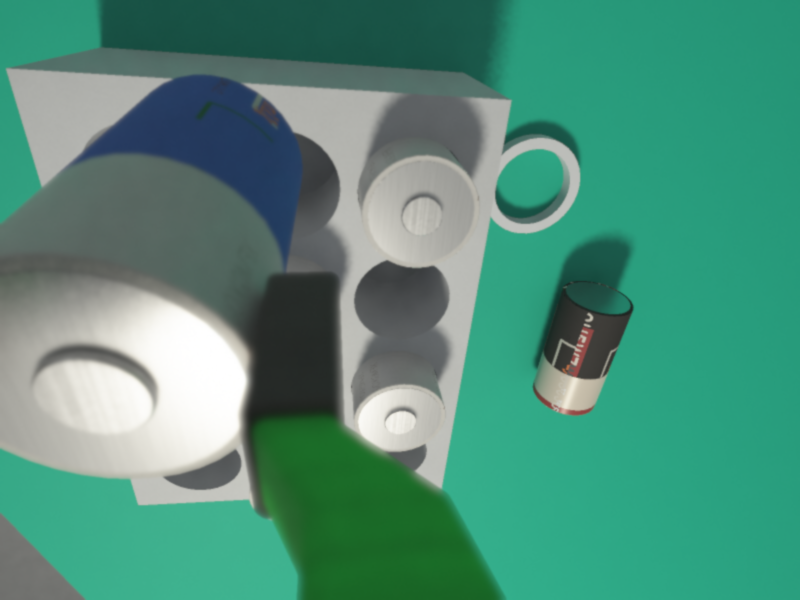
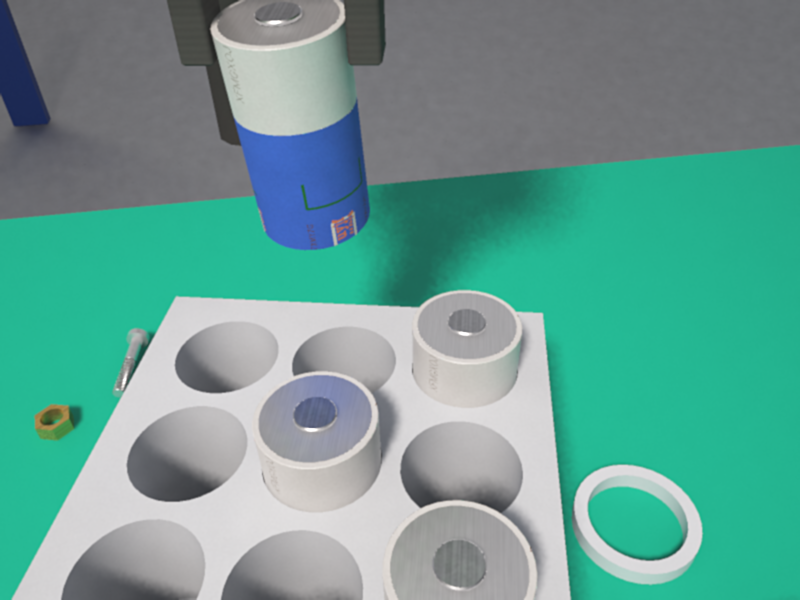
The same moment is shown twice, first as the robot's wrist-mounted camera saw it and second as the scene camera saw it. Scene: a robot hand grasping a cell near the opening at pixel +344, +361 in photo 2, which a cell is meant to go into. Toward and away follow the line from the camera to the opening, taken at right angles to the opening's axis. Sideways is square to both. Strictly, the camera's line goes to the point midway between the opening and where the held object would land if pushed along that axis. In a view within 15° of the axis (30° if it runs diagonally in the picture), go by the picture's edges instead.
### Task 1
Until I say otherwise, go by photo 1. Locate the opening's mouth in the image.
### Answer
(283, 188)

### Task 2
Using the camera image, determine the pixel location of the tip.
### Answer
(219, 161)

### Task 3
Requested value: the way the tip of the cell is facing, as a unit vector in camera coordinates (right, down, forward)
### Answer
[-0.08, -0.61, 0.79]

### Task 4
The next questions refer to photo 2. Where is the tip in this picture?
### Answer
(316, 215)

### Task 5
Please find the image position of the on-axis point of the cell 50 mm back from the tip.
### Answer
(287, 60)

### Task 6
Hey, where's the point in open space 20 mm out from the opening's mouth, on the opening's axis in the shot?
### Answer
(339, 314)

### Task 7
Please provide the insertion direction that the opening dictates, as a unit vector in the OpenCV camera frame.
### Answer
[0.02, 0.77, 0.64]

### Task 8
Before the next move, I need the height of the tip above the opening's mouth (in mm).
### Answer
42.8 mm

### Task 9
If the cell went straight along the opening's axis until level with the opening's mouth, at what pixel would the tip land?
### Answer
(328, 319)

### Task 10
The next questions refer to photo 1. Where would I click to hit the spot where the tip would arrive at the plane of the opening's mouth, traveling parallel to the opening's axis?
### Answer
(248, 117)

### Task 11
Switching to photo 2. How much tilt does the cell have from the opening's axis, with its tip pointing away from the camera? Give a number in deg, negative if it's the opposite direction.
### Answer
6

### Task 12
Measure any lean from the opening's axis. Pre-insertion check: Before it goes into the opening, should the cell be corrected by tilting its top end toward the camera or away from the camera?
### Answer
Its top end should be tilted 6° away from the camera.

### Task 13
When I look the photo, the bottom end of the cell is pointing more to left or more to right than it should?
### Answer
right

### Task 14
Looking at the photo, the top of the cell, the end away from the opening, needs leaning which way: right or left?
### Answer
right

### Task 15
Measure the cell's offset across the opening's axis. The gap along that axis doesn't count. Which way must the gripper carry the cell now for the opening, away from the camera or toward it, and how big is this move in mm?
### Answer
Toward the camera, 21.1 mm.

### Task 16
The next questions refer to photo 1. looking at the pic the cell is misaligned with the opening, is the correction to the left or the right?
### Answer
to the right

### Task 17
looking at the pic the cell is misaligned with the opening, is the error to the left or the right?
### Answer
to the left
